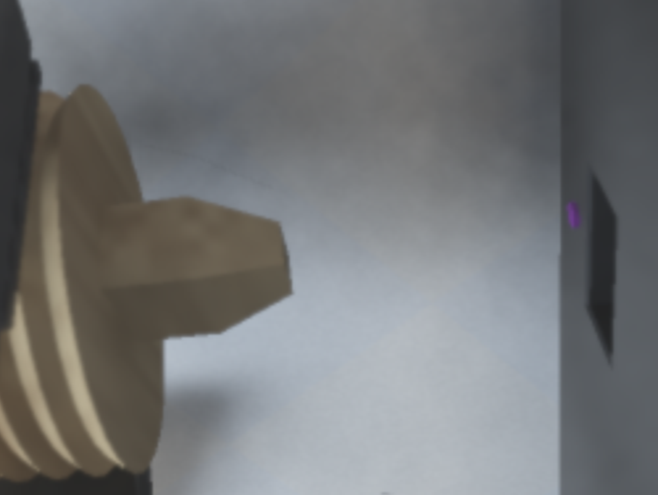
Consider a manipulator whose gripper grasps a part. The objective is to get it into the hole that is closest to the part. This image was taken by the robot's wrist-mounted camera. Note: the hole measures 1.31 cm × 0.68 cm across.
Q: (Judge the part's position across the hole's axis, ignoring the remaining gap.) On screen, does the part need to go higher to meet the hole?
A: No
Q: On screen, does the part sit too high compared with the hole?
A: Yes
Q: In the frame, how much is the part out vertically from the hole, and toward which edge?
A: 3 mm, toward the top edge
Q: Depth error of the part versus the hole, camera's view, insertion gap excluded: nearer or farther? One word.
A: nearer
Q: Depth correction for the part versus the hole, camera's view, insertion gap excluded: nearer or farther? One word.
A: farther
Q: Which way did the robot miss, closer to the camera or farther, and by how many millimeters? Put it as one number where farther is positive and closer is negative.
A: -2 mm
